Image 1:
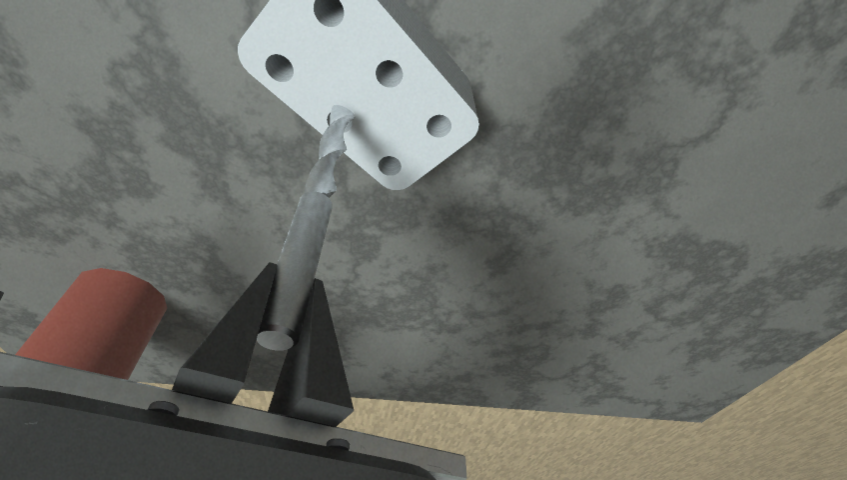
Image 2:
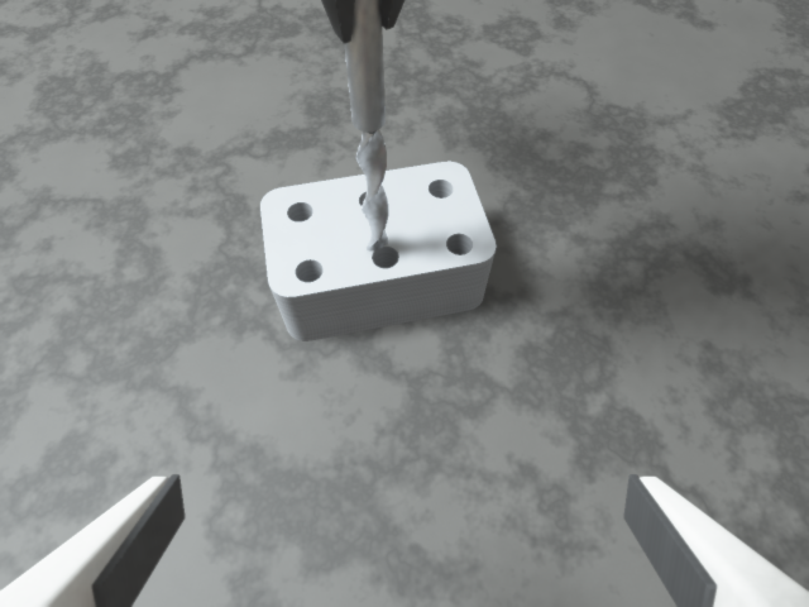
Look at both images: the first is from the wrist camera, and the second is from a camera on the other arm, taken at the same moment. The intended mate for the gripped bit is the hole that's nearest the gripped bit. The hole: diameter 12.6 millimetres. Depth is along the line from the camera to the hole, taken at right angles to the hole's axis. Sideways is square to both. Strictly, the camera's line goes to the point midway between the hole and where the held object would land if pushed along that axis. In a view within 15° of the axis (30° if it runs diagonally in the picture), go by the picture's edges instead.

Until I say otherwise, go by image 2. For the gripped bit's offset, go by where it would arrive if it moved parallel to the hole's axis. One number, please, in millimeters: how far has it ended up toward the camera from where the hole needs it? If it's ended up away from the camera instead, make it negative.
-6.0 mm
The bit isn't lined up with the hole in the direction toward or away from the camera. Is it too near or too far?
Too far
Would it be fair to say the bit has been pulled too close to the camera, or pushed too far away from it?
pushed
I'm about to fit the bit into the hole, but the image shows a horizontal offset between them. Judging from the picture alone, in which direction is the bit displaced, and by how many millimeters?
Left, 3.3 mm.
